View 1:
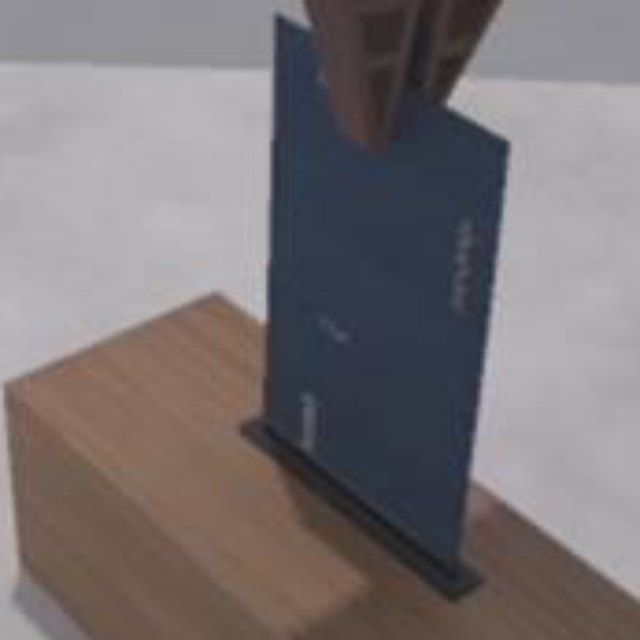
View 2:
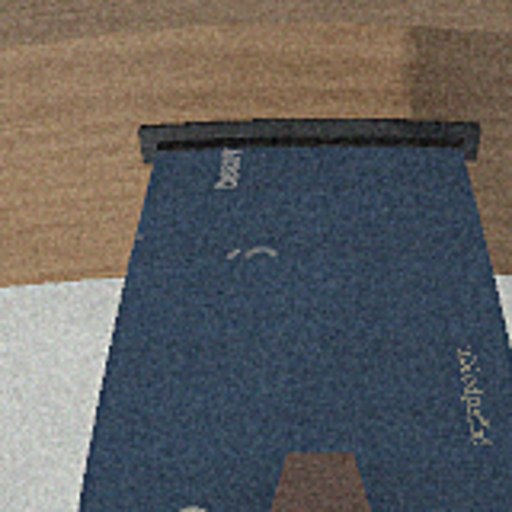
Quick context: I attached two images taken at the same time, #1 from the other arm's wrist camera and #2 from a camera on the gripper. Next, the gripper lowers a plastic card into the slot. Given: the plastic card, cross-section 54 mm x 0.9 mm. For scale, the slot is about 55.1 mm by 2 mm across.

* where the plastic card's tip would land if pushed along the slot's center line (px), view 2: [309, 140]
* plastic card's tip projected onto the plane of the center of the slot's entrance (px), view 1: [355, 498]
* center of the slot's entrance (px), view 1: [355, 498]
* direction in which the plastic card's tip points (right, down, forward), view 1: [-0.01, 0.85, 0.53]
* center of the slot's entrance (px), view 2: [309, 140]
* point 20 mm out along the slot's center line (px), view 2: [309, 200]
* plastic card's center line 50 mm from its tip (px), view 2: [309, 337]
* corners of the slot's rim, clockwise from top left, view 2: [158, 141], [461, 139], [460, 148], [159, 150]
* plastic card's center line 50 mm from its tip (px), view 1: [372, 262]
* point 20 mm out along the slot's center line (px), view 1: [361, 415]
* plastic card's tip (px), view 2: [309, 148]
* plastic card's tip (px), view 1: [356, 486]
